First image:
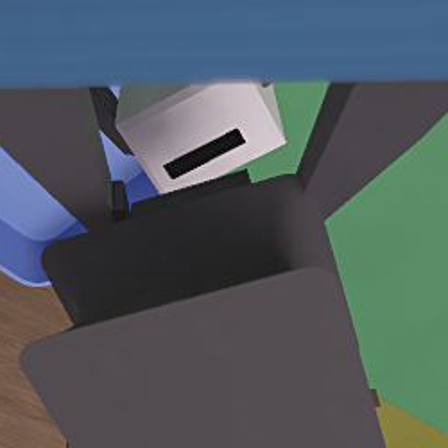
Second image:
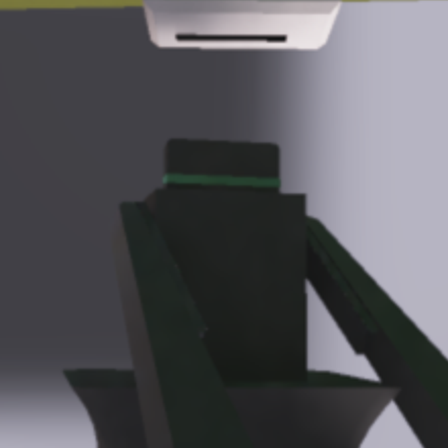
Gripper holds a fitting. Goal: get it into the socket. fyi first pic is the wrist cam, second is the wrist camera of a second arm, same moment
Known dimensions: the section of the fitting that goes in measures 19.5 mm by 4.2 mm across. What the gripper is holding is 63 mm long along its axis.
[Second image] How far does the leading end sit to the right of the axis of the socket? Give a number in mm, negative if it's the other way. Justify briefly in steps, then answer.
Leading end at (222, 142), socket at (231, 38)
Gap along the axis ≈ 18.7 mm
Pushed straight in, it lands at (223, 38)
Its miss has a component of 8.1 px left
Scale that way ≈ 5.64 px/mm
Offset = 8.1 / 5.64 = 1.4 mm
So: -1.4
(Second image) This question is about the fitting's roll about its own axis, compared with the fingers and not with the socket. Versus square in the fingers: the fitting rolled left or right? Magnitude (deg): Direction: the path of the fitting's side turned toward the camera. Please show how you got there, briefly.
Across its leading end, its midline runs from (168, 140) to (274, 145)
Square in the fingers, that would run from (173, 137) to (268, 147)
So it's rolled about 18° left
So: left, 18°
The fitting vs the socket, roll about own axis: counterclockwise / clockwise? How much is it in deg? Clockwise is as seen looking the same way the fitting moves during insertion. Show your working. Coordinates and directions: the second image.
Across its leading end, its midline runs from (168, 140) to (274, 145)
Matched to the socket, that would run from (168, 141) to (276, 143)
So it's rolled about 11° clockwise
So: clockwise, 11°
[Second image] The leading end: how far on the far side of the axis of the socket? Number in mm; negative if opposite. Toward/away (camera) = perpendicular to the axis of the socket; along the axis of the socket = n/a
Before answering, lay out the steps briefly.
The second image: leading end at (222, 142), socket at (231, 38)
The first image: leading end at (200, 198), socket at (204, 154)
Let g be the gap along the axis, d the offset away from the second image's camera, and s the offset to the right in the second image
s ≈ -1.4 mm
In the second image it looks 17.9 mm out along the axis: 0.96 g + 0.29 d = 17.9
In the first image it looks 9.3 mm out along the axis: 0.46 g + 0.8 d - 0.39 s = 9.3
Solving: g = 18.6 mm, d = 0.3 mm
So: +0.3
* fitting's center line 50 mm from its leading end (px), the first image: (208, 354)
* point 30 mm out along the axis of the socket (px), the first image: (208, 223)
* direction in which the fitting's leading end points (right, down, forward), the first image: [0.01, -0.61, 0.79]
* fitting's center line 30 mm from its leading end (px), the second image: (219, 326)
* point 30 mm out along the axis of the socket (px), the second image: (230, 209)
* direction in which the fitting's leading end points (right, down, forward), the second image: [0.01, -0.96, 0.29]
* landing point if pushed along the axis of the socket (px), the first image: (198, 157)
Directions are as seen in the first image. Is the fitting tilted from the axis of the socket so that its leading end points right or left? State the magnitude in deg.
0°
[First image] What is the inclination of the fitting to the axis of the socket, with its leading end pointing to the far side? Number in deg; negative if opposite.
-1
